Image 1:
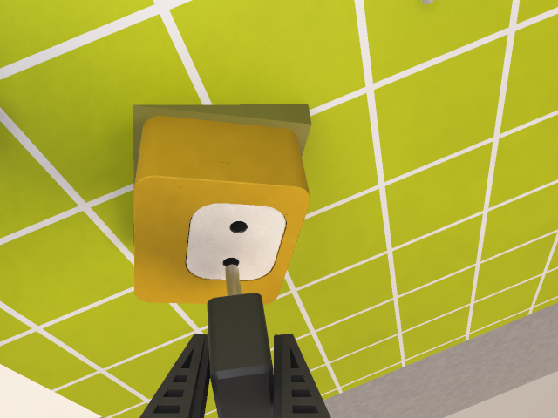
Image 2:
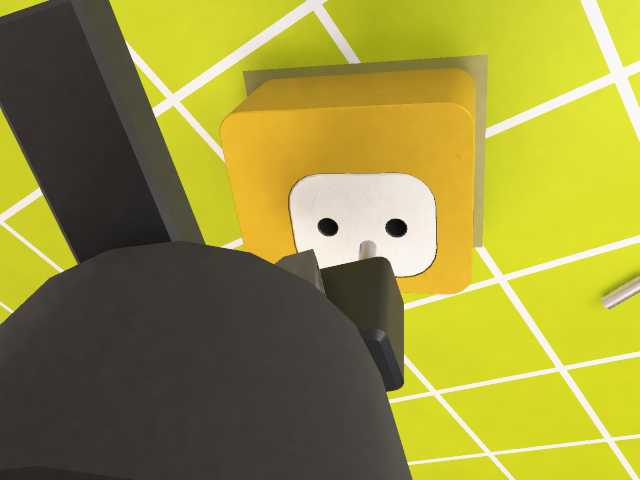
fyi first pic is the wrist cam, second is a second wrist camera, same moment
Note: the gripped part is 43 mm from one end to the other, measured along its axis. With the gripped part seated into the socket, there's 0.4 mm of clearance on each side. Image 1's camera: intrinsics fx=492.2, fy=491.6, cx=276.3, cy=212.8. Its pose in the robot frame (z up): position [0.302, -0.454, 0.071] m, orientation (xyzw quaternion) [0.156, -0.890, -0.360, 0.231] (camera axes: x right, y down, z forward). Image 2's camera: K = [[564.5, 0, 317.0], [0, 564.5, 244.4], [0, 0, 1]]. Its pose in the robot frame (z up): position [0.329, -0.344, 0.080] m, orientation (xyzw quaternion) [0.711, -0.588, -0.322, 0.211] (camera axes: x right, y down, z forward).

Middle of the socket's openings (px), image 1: (234, 245)
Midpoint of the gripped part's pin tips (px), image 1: (234, 287)
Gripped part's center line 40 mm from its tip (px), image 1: (245, 397)
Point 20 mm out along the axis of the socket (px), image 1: (237, 293)
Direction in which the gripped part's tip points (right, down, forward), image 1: [-0.14, -0.63, 0.76]
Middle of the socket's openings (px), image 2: (361, 227)
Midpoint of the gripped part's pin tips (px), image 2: (332, 254)
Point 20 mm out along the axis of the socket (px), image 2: (347, 268)
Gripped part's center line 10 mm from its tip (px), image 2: (328, 277)
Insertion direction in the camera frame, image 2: [0.24, -0.52, 0.82]
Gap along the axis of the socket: 14.3 mm
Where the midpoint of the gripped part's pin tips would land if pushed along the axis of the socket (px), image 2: (343, 226)
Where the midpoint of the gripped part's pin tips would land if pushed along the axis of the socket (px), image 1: (232, 254)
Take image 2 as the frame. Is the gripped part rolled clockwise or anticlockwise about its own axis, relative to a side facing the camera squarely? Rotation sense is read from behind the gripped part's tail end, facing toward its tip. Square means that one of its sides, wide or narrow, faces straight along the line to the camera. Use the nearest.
Anticlockwise
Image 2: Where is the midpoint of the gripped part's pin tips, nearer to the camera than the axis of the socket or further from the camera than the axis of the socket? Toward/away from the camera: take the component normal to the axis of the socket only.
Further
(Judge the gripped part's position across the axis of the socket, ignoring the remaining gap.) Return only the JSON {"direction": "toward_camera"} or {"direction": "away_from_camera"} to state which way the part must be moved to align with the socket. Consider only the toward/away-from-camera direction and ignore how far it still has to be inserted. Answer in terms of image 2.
{"direction": "toward_camera"}
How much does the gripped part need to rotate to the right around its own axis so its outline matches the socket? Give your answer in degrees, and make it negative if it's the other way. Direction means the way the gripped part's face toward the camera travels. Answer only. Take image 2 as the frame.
12
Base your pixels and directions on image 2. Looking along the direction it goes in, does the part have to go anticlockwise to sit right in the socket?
No
